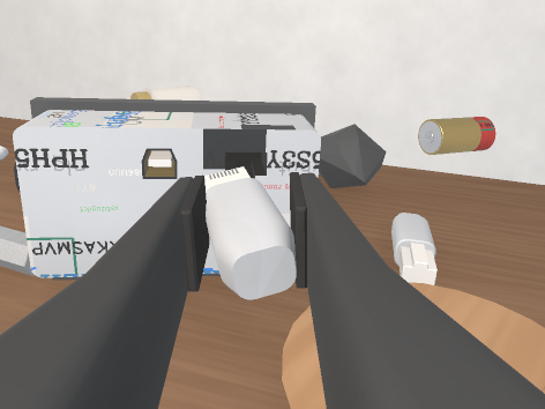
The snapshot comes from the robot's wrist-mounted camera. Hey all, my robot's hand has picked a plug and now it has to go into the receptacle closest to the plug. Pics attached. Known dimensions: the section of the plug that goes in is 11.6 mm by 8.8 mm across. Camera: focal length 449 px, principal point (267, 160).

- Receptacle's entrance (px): (246, 164)
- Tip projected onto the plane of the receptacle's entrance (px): (223, 168)
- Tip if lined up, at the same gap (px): (249, 177)
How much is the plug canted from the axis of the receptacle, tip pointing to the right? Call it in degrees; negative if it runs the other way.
-8
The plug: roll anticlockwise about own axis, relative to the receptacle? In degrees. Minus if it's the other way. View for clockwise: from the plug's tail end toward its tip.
11
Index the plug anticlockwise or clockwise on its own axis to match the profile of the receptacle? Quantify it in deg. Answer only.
11° clockwise
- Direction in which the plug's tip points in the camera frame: [-0.25, -0.31, 0.92]
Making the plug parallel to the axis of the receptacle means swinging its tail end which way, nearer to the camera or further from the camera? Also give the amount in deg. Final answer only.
1° nearer
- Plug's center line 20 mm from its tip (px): (238, 213)
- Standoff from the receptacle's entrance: 11.4 mm
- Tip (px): (224, 182)
